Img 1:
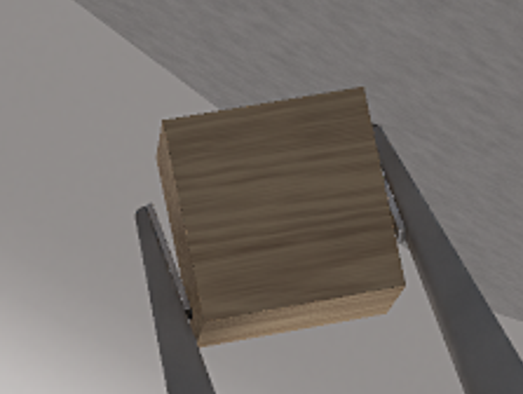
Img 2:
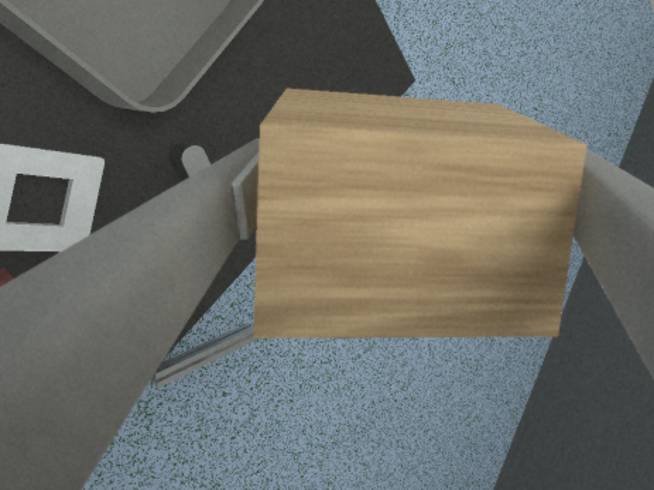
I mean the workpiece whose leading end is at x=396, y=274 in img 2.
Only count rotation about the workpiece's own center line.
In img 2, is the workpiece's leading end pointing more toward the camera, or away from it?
Away

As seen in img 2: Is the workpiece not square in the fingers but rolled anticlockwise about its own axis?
Yes

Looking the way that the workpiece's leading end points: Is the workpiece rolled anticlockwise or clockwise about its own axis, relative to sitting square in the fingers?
Anticlockwise

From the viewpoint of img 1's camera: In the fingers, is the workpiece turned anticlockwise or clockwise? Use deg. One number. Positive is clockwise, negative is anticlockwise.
9
